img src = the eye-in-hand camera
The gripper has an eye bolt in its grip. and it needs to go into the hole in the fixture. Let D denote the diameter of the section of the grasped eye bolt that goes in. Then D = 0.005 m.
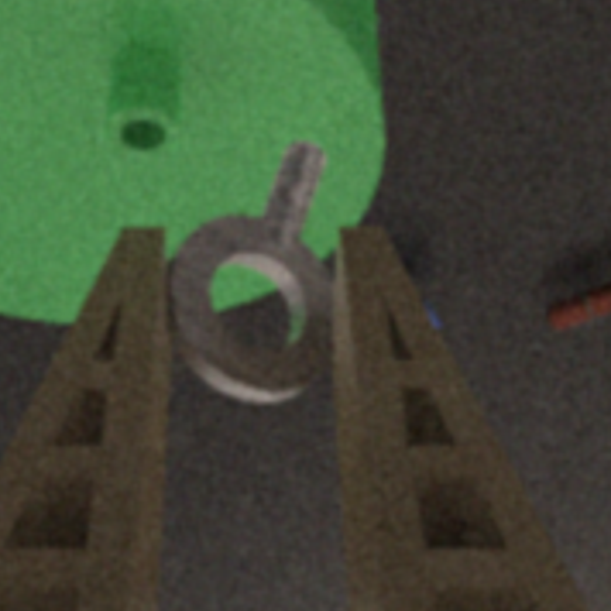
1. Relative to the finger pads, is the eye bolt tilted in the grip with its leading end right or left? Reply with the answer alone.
right
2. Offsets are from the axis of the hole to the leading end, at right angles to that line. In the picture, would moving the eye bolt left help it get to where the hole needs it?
Yes
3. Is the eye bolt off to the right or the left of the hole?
It's off to the right.
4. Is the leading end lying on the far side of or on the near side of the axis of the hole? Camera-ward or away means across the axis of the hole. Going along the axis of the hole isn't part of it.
near side
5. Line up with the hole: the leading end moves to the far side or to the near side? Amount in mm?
far side, 2.4 mm
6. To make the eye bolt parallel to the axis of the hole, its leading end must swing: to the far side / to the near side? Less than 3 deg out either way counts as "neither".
neither
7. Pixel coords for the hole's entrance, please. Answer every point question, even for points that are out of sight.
(142, 135)
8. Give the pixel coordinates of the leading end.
(306, 154)
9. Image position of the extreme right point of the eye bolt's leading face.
(326, 159)
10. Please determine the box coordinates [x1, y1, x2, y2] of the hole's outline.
[119, 119, 166, 150]
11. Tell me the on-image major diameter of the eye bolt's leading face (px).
41 px
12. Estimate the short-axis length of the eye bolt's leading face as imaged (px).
27 px
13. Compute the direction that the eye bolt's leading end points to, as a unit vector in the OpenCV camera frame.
[0.28, -0.80, 0.52]
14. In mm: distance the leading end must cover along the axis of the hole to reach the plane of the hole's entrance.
4.4 mm
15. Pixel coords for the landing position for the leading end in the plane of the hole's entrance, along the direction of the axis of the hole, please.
(305, 125)
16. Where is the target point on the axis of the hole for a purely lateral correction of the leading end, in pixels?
(141, 164)
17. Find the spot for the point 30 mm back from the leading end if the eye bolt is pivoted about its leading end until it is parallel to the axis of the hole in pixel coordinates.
(312, 379)
